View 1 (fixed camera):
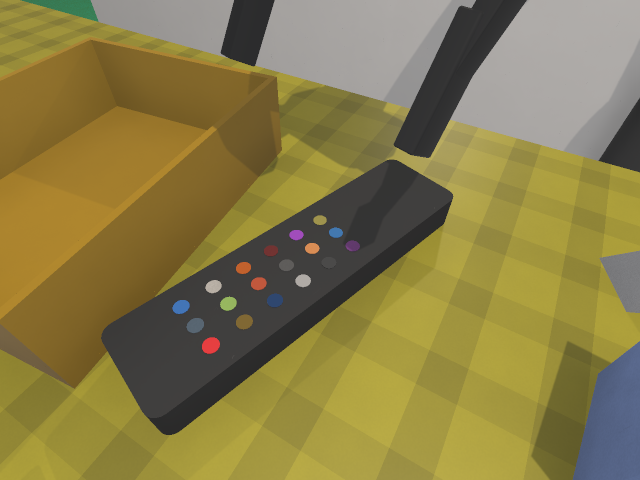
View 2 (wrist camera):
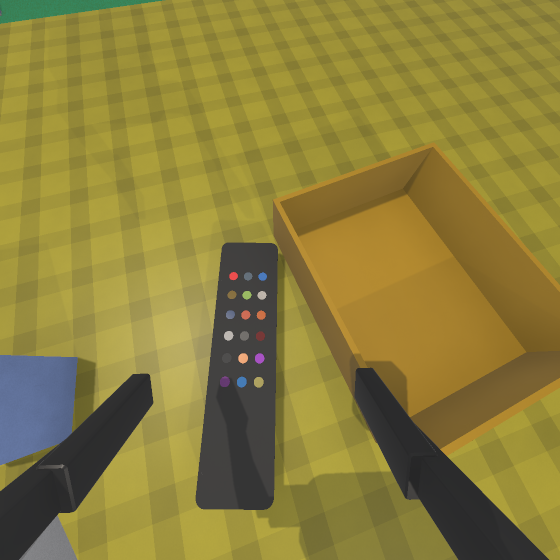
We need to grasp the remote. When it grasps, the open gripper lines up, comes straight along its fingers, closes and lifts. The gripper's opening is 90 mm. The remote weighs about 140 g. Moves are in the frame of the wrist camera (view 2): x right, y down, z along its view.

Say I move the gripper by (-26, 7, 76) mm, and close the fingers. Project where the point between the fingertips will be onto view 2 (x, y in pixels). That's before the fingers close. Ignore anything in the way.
(231, 350)

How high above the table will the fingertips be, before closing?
12 mm

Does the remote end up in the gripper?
Yes

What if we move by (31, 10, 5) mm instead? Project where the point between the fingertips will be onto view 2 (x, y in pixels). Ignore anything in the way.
(321, 403)

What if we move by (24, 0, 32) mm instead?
(301, 361)

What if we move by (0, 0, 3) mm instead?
(255, 383)

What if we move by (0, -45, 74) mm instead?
(265, 282)

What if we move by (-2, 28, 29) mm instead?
(256, 411)

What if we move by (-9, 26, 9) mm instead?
(237, 430)

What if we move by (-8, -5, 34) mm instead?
(247, 352)
